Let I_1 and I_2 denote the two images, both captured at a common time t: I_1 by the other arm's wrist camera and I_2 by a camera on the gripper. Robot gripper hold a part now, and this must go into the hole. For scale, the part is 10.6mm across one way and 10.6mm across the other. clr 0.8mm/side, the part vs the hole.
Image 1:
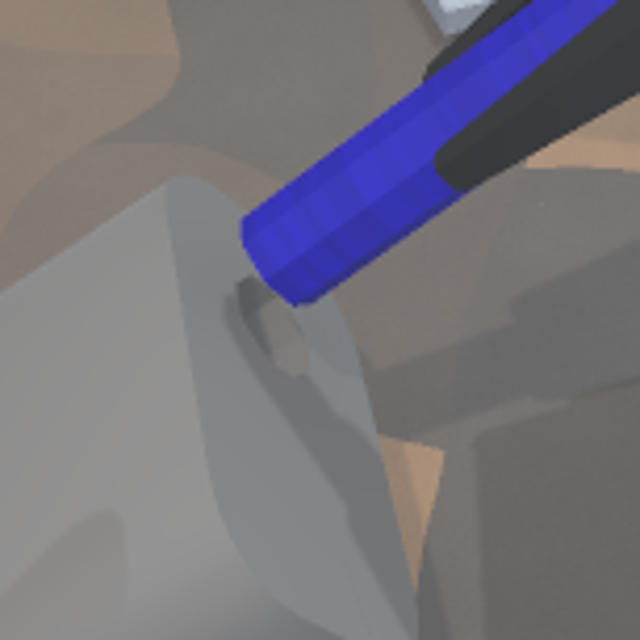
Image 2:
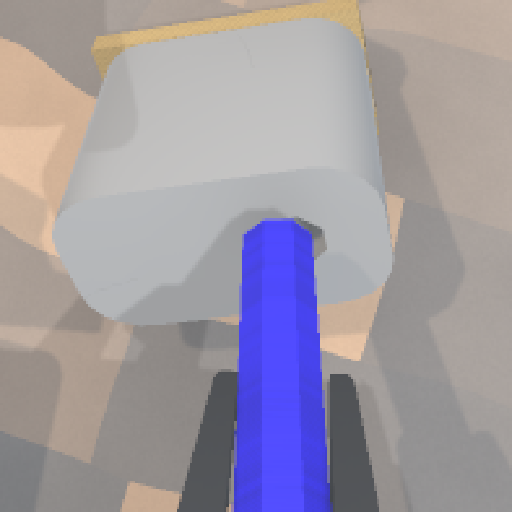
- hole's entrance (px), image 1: (274, 326)
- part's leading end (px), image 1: (275, 262)
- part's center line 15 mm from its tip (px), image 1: (386, 181)
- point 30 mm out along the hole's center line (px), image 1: (500, 185)
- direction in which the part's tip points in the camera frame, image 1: [-0.80, 0.51, 0.32]
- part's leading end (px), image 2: (277, 244)
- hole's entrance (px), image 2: (289, 243)
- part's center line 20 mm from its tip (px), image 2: (279, 366)
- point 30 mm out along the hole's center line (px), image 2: (287, 429)
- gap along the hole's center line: 6.6 mm
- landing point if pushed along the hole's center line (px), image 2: (278, 210)
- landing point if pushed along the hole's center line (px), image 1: (226, 294)

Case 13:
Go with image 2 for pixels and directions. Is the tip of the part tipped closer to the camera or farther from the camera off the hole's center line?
farther

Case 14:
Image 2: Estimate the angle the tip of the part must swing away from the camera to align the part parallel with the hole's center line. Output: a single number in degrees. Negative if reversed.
-2

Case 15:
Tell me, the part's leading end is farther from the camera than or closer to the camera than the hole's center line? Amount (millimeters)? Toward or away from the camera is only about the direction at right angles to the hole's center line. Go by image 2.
8.0 mm closer

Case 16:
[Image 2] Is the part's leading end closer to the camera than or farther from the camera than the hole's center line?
closer

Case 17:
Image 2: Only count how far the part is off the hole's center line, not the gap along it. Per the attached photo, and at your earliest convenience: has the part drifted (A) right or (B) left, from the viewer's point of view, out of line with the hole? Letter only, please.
B

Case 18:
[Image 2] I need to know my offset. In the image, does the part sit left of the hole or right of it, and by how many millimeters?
Left of it, 1.9 mm

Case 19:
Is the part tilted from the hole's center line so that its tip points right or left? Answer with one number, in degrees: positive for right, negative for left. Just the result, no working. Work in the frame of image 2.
-2

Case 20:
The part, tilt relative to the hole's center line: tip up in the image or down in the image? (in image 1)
down

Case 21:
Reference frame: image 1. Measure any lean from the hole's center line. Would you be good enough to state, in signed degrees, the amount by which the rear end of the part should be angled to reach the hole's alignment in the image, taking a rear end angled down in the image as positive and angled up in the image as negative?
+3°
